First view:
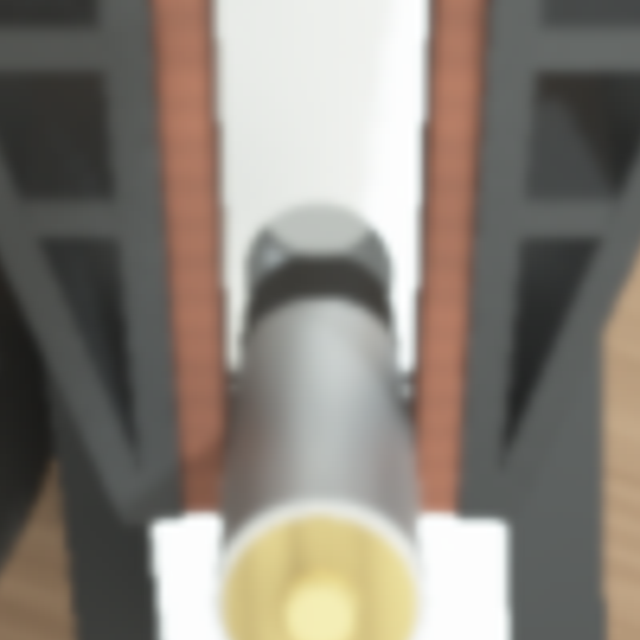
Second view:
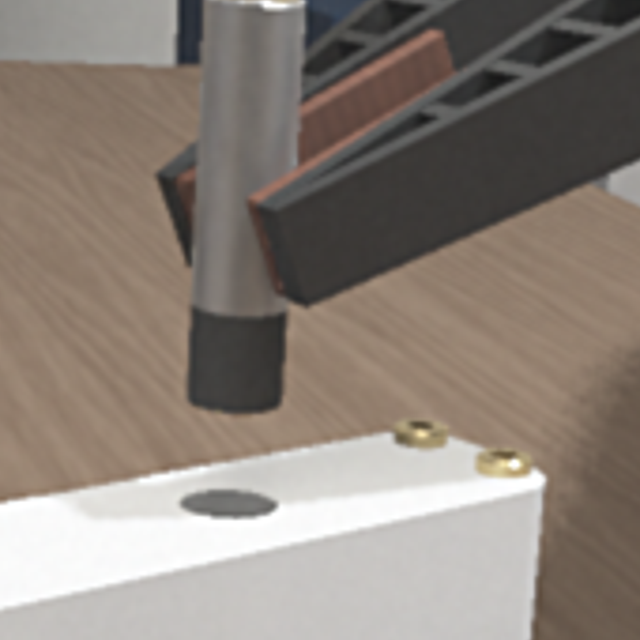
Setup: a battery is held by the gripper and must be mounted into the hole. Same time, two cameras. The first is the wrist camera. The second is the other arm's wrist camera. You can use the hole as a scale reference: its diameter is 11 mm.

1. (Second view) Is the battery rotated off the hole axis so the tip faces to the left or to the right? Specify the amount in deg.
0°
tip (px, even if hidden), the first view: [320, 327]
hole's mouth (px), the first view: [320, 278]
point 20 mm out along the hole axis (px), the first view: [320, 368]
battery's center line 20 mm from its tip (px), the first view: [320, 432]
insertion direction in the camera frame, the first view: [0.00, -0.38, 0.93]
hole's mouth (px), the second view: [229, 504]
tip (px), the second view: [234, 403]
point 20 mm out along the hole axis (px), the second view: [238, 328]
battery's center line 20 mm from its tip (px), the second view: [243, 222]
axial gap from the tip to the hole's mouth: 11.6 mm
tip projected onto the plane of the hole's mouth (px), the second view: [229, 504]
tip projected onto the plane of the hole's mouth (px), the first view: [320, 278]
